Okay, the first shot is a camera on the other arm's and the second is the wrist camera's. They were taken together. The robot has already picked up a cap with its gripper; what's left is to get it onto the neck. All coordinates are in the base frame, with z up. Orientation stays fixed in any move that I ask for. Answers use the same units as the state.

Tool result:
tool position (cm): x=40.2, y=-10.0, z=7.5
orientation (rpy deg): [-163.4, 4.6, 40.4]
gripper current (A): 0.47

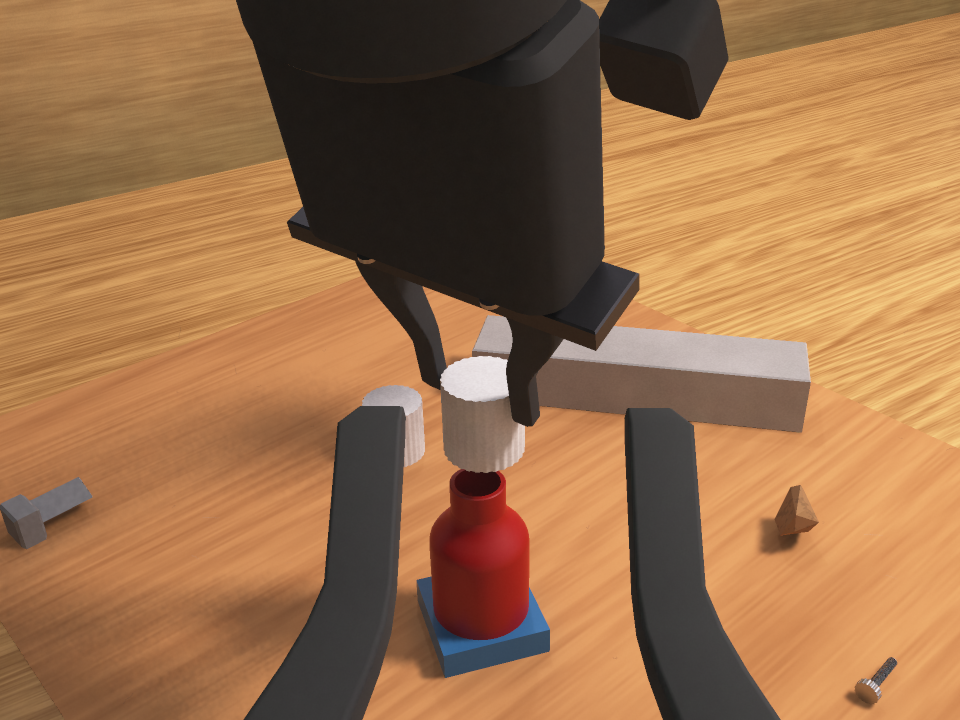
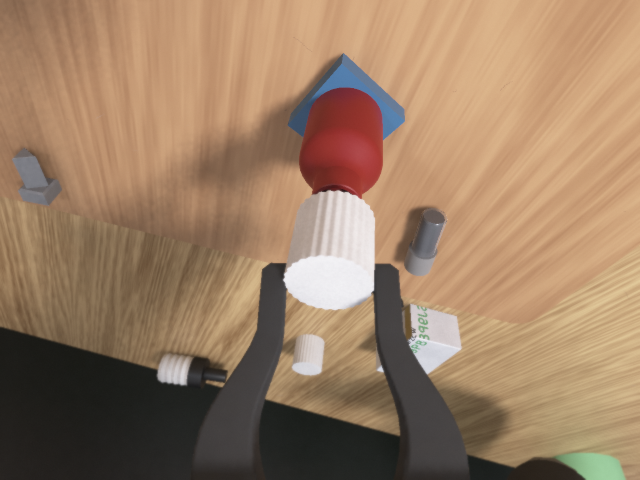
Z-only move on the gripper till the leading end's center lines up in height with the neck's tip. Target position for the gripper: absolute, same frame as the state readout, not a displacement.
x=40.2, y=-10.0, z=6.5

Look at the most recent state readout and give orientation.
[-163.4, 4.6, 40.4]
